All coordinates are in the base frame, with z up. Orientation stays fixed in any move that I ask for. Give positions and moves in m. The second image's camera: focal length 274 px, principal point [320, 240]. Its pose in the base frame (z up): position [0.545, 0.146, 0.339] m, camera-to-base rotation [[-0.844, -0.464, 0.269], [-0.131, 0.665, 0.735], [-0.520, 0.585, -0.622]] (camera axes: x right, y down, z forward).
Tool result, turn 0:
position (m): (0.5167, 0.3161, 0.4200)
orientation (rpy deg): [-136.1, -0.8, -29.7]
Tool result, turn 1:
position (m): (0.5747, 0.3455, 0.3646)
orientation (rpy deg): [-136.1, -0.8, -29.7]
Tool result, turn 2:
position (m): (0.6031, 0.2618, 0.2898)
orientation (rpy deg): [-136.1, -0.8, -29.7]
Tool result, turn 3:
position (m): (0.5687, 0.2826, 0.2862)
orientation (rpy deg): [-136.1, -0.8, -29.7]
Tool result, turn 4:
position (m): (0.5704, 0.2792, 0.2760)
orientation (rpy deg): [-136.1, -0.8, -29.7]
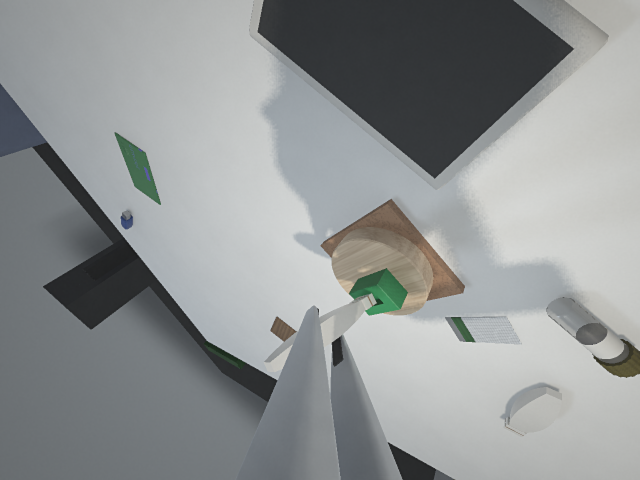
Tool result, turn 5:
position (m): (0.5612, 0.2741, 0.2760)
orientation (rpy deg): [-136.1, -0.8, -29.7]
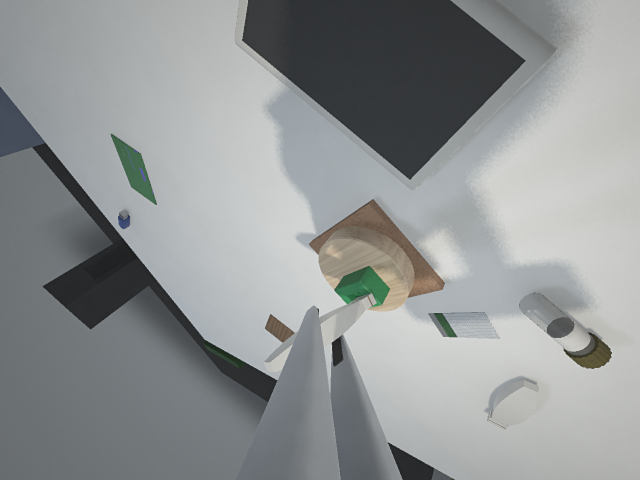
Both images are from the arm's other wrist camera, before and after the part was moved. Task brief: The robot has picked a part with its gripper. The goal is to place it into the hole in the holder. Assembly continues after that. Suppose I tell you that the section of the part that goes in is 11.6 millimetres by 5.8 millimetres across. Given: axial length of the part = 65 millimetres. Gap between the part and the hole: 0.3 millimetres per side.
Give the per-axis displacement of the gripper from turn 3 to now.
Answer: (-0.0075, -0.0085, -0.0102)
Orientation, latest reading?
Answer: [-136.1, -0.8, -29.7]
